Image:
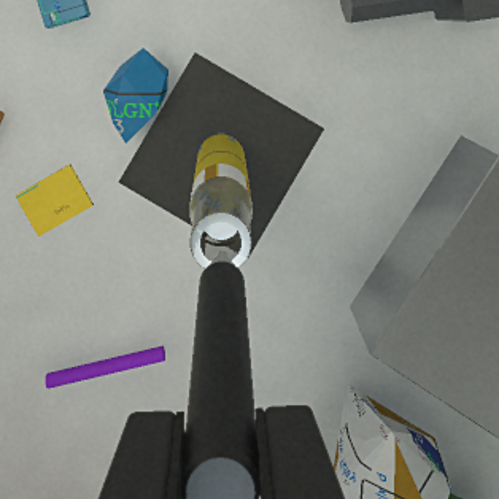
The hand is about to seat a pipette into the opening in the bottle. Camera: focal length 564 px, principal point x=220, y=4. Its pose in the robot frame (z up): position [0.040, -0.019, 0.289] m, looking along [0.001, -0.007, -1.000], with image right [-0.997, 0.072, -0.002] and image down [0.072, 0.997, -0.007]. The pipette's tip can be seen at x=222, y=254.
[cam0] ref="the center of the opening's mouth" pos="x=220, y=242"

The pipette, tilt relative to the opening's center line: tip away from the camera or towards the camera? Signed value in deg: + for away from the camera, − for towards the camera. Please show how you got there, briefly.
If it were straight, the pipette would be seen about 23° from end-on
It's seen about 23° from end-on
Its tail end leans 23 - 23 = 0°
So: 0
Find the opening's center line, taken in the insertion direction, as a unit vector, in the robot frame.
[0.00, 0.00, -1.00]
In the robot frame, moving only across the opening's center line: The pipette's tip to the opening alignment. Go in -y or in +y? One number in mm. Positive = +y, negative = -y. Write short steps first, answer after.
Move right ≈ -0.4 mm, along [-1.00, 0.07, 0.00]
Move away from the camera ≈ -2.7 mm, along [0.07, 1.00, 0.00]
y: -0.4 × 0.07 + -2.7 × 1.0 = -2.7 mm
So: -2.7
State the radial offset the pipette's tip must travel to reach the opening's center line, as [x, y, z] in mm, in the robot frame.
[0.2, -2.7, 0.0]
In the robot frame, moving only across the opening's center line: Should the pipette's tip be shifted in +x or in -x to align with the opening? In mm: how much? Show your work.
Move right ≈ -0.4 mm, along [-1.00, 0.07, 0.00]
Move away from the camera ≈ -2.7 mm, along [0.07, 1.00, 0.00]
x: -0.4 × -1.0 + -2.7 × 0.07 = 0.2 mm
So: +x, 0.2 mm
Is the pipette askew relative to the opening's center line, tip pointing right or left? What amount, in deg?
0°
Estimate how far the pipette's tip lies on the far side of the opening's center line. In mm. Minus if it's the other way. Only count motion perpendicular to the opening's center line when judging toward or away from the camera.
2.7
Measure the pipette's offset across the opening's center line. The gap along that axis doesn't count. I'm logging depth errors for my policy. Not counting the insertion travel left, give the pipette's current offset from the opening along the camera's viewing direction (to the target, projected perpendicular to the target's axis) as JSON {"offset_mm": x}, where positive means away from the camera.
{"offset_mm": 2.7}
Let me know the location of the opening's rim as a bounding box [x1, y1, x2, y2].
[200, 222, 241, 263]
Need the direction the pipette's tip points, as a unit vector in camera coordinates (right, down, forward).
[0.01, 0.02, 1.00]
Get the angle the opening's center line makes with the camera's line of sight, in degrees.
22°
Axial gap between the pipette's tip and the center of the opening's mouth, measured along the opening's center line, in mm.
2.4 mm
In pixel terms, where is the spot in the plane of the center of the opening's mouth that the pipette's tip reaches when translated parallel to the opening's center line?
x=222, y=251
